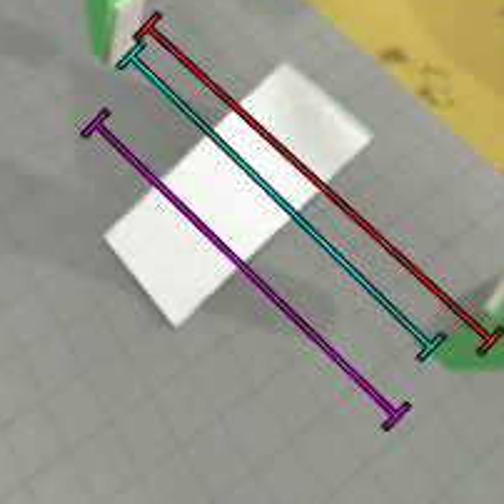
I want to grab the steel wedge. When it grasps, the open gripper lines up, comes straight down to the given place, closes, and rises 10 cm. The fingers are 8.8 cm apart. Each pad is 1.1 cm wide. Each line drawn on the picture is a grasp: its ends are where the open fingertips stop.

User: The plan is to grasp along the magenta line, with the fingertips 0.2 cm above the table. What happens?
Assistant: It's held firmly, and lifts cleanly.
